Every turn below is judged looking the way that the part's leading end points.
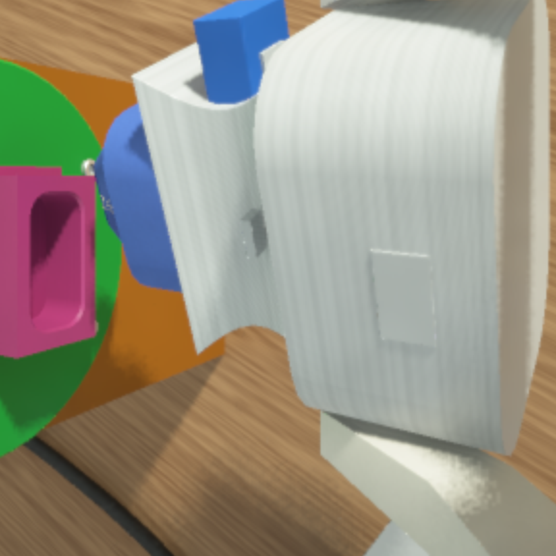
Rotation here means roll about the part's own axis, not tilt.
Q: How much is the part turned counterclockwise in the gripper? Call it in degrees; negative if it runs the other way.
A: 25

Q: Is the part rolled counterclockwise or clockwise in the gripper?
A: counterclockwise
